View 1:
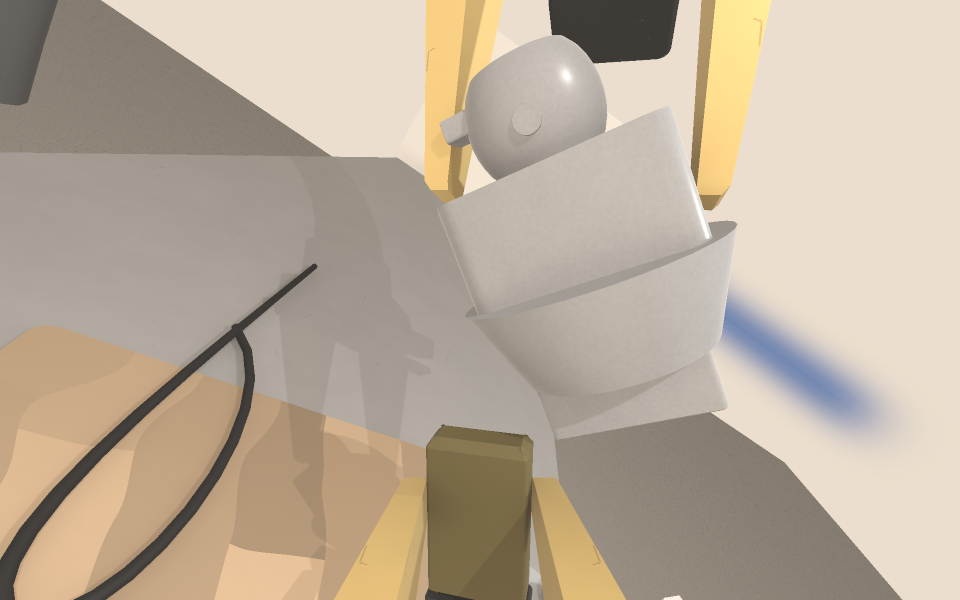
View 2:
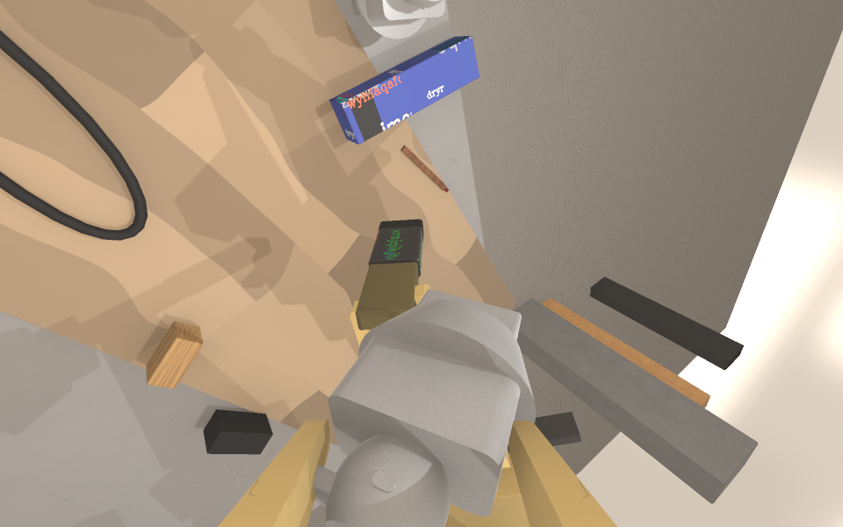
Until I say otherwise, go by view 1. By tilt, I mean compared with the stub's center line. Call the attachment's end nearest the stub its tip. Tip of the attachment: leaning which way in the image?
Right

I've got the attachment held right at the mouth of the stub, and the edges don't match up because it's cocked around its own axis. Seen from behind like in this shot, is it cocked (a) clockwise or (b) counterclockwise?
a

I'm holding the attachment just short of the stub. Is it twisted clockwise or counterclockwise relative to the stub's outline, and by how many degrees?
Clockwise, 5 degrees.

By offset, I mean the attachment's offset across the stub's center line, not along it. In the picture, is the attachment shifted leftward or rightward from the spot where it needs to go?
It's shifted rightward.

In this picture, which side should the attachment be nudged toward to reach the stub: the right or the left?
It should be nudged toward the left.

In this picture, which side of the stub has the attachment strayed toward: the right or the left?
It has strayed toward the right.
